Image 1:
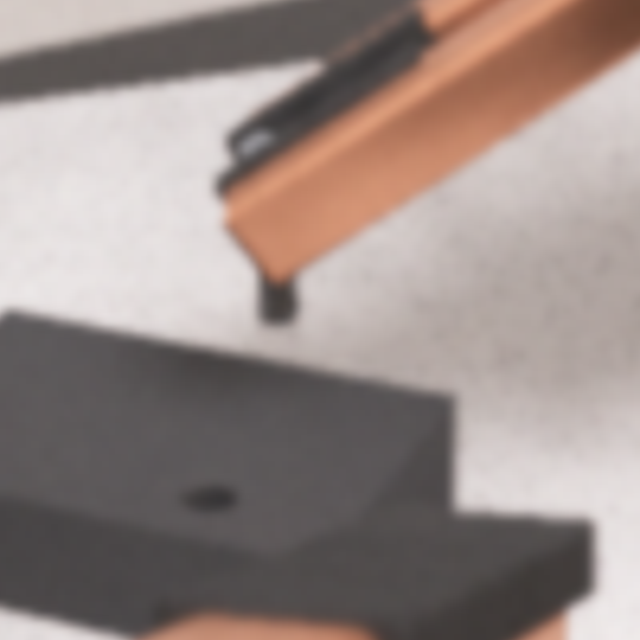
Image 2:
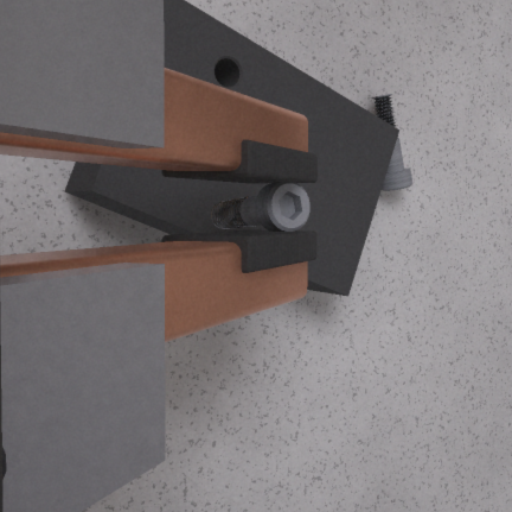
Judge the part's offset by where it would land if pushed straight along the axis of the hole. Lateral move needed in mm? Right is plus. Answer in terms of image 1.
-9 mm

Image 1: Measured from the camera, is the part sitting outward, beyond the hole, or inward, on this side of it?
Outward

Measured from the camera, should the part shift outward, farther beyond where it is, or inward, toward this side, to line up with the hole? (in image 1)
Inward

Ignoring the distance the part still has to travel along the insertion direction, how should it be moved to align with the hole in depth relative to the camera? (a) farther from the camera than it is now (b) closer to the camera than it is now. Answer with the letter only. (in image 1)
b
